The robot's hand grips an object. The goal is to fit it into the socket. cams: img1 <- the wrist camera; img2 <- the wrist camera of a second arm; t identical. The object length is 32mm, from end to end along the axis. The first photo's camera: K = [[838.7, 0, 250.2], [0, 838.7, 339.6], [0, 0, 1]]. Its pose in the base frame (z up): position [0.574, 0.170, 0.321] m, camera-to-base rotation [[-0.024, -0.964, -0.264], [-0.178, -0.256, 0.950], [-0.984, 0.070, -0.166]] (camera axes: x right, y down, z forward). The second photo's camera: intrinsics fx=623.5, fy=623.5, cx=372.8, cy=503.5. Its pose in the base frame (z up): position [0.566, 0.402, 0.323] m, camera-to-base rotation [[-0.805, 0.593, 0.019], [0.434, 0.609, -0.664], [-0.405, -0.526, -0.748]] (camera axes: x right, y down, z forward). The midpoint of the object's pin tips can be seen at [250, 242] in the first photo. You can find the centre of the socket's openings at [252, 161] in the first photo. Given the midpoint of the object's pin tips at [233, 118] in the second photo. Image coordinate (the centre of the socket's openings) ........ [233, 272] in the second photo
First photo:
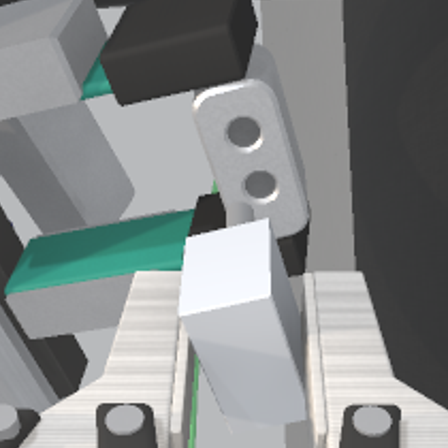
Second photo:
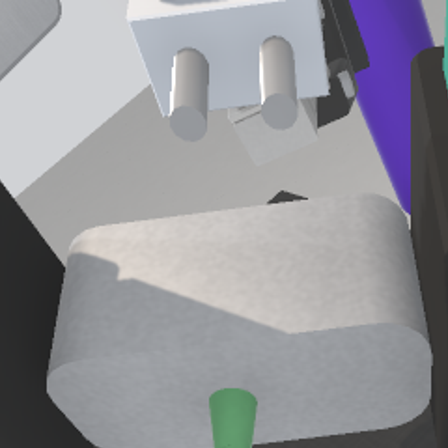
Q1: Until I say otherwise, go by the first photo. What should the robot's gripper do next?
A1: It's lined up and straight, so push it straight in.
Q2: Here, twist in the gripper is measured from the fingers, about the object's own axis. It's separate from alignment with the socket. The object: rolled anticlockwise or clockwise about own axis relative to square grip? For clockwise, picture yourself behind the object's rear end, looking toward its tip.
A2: anticlockwise
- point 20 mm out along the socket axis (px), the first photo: [252, 218]
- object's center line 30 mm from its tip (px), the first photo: [249, 362]
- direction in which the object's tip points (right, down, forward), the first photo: [0.00, -0.66, 0.75]
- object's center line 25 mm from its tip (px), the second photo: [234, 14]
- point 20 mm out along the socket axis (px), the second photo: [234, 157]
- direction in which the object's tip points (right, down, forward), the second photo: [0.10, 0.89, -0.45]
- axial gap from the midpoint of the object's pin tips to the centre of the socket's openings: 27.3 mm
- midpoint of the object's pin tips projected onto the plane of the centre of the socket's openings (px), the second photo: [233, 269]
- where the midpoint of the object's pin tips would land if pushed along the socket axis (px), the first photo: [250, 161]
